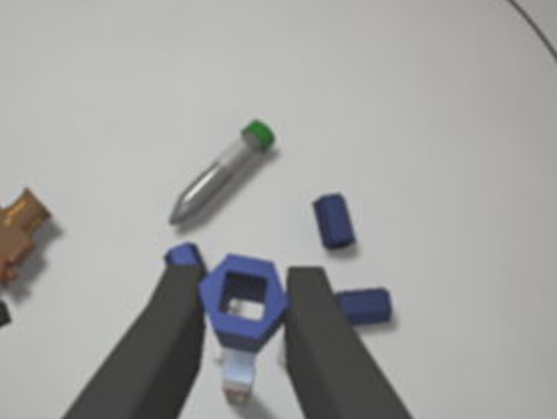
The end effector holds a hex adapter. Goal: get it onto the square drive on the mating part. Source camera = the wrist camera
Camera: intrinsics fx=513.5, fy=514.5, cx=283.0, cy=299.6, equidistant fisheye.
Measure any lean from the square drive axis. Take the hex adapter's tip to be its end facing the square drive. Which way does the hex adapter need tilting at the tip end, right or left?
Left
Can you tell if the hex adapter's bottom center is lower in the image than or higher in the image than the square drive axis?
Higher
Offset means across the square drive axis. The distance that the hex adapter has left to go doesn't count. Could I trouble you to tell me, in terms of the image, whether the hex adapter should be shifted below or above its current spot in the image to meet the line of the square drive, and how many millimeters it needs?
Below, 10.7 mm
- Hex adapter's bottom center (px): [245, 319]
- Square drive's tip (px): [238, 365]
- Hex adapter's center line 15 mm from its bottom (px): [244, 307]
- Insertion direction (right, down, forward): [-0.09, 0.26, 0.96]
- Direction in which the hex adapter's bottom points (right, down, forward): [-0.05, 0.23, 0.97]
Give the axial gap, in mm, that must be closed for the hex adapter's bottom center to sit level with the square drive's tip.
Unclear when looking along the axis: roughly 1 to 18 mm. A side view would settle it.
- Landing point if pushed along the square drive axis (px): [244, 329]
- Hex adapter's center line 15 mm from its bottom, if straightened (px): [246, 306]
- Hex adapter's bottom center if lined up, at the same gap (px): [239, 358]
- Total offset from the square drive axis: 10.9 mm
